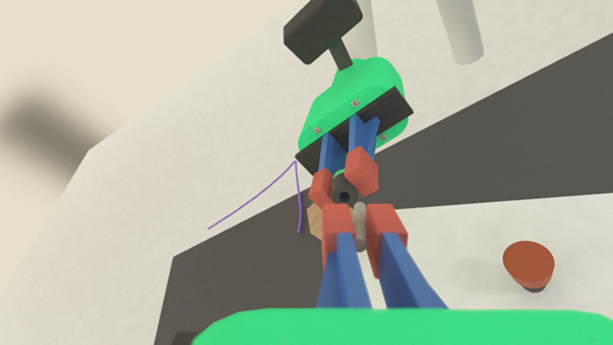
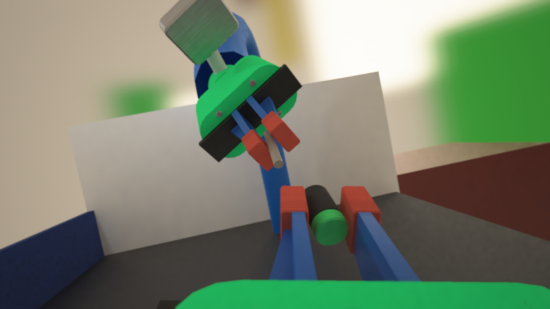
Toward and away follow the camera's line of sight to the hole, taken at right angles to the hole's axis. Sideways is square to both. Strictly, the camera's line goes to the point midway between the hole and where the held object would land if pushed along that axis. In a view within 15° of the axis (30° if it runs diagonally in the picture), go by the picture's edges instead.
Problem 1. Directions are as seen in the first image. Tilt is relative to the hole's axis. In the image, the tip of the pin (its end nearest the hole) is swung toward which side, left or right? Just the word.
right
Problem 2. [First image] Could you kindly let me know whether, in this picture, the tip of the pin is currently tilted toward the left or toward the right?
The tip is tilted toward the right.
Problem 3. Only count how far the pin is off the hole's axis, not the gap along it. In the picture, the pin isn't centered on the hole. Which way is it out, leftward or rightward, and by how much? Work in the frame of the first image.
Rightward, 7.0 mm
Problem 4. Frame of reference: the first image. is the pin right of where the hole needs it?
yes
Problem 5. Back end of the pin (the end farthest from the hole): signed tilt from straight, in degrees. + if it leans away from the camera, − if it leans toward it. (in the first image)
-6°
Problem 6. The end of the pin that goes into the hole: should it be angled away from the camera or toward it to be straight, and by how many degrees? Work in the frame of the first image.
Toward the camera, 6°
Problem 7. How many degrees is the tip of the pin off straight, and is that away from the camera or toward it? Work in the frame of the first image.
6°, away from the camera
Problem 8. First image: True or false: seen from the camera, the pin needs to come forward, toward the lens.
False
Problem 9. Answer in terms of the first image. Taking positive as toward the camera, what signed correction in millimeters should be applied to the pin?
-8.5 mm
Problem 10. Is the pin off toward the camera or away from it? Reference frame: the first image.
toward
